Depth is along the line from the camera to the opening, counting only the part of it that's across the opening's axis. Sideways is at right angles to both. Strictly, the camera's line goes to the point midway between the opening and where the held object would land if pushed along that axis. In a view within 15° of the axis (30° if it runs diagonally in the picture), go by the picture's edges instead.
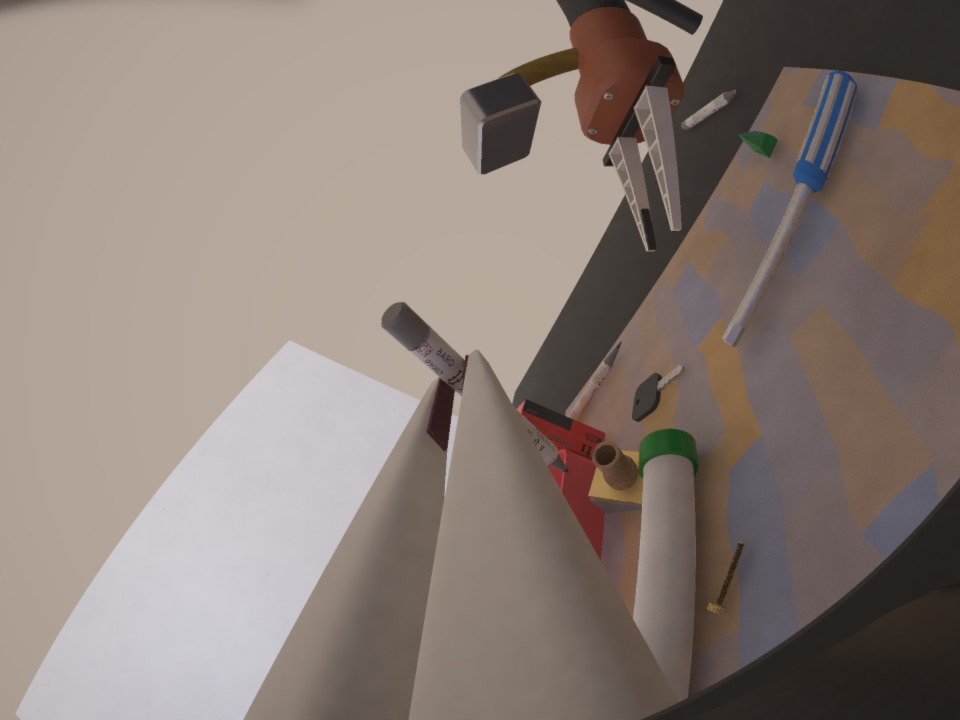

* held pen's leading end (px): [568, 472]
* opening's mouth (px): [605, 454]
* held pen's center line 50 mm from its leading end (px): [516, 426]
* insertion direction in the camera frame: [0.55, 0.55, 0.63]
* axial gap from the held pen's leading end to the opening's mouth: 0.0098 m
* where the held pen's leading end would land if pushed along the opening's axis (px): [576, 479]
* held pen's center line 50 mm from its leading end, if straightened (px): [516, 426]

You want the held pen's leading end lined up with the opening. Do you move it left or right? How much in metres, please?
right, 0.0186 m

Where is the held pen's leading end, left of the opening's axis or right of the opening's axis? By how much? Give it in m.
left, 0.0186 m
